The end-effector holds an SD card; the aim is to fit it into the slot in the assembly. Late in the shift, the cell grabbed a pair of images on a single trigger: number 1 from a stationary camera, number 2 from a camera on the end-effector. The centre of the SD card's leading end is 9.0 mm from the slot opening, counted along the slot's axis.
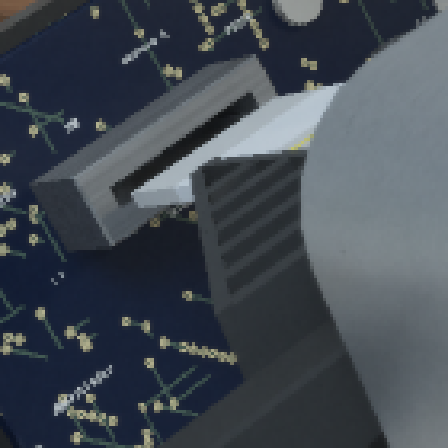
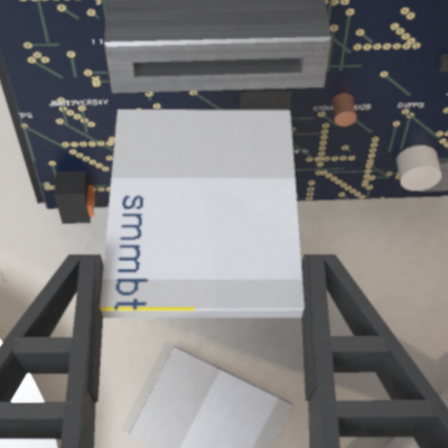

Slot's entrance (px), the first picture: (187, 148)
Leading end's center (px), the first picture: (207, 151)
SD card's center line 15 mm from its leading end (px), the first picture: (264, 142)
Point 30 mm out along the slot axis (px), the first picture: (309, 128)
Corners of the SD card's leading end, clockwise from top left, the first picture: (130, 193), (273, 97), (281, 112), (138, 207)
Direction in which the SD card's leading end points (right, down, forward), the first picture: [-0.46, 0.09, 0.89]
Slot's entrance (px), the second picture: (218, 67)
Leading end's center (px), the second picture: (204, 114)
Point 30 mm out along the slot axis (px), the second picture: (227, 238)
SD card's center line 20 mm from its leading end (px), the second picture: (203, 231)
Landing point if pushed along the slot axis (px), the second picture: (202, 67)
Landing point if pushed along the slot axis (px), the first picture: (173, 157)
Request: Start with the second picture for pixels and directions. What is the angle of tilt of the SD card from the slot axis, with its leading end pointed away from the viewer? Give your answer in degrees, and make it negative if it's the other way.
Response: 1
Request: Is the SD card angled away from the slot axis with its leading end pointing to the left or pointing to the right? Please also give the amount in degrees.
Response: 2° right
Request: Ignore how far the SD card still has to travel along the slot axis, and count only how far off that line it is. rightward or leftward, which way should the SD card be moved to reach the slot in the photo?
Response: rightward
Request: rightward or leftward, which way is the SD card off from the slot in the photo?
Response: leftward
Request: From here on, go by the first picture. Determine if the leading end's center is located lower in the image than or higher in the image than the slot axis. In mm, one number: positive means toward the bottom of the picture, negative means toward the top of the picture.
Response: 0.9
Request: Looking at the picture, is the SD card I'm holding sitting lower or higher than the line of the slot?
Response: lower
